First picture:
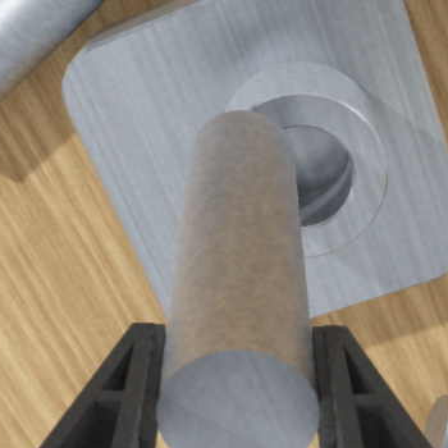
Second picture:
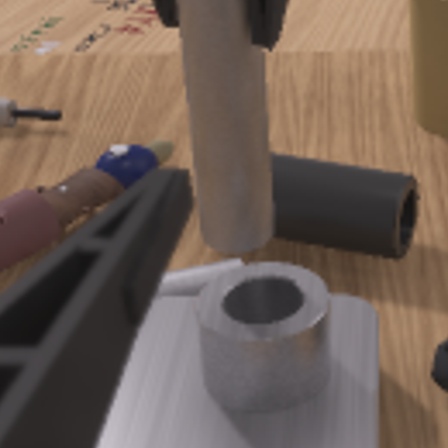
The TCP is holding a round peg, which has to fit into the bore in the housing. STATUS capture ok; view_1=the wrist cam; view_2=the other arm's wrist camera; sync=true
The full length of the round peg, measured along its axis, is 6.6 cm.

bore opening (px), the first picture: (299, 179)
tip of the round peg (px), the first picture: (241, 160)
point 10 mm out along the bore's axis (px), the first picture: (300, 200)
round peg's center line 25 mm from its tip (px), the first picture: (240, 232)
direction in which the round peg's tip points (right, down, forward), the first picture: [0.01, -0.53, 0.85]
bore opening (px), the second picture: (263, 298)
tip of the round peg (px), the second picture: (238, 230)
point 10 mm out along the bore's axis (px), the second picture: (260, 262)
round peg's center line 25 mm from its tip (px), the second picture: (230, 140)
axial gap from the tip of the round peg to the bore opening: 12 mm
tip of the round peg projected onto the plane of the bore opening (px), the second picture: (241, 273)
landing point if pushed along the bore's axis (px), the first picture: (244, 137)
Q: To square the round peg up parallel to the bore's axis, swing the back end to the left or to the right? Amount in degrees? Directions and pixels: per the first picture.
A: 2° left
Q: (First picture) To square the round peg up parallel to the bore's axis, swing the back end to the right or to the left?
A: left
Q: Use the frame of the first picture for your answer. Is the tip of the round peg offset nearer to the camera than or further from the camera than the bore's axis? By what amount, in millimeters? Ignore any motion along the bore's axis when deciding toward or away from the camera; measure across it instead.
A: 7 mm nearer
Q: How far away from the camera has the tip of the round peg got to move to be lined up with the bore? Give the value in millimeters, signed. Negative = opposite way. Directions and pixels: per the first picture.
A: 7
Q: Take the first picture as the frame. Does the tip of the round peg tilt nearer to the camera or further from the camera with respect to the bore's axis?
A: nearer
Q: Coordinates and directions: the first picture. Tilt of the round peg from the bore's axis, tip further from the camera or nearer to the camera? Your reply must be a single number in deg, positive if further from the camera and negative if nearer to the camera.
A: -4
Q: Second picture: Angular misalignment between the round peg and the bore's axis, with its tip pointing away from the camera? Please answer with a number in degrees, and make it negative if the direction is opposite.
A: 5
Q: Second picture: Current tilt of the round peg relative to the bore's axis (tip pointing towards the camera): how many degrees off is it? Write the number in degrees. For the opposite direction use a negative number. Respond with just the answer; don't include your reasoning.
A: -5
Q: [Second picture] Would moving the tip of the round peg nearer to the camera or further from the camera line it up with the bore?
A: nearer
